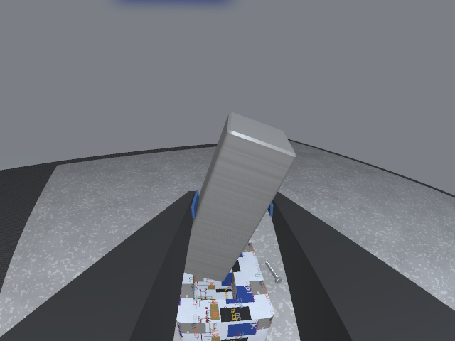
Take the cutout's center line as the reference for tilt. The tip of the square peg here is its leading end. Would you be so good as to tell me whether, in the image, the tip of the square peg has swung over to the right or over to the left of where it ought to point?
It has swung 16.8° over to the left.
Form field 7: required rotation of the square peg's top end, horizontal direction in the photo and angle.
Left, 16.8°
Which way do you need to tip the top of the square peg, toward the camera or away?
away
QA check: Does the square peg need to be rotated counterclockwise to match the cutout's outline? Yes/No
Yes
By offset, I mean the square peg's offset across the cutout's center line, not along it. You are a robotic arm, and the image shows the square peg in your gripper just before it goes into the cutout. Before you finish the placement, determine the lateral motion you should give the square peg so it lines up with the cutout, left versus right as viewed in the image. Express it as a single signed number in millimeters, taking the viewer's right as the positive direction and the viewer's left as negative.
+9 mm
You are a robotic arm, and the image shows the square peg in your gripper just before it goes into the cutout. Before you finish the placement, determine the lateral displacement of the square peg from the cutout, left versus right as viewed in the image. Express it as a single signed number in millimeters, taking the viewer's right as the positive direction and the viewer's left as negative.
-9 mm
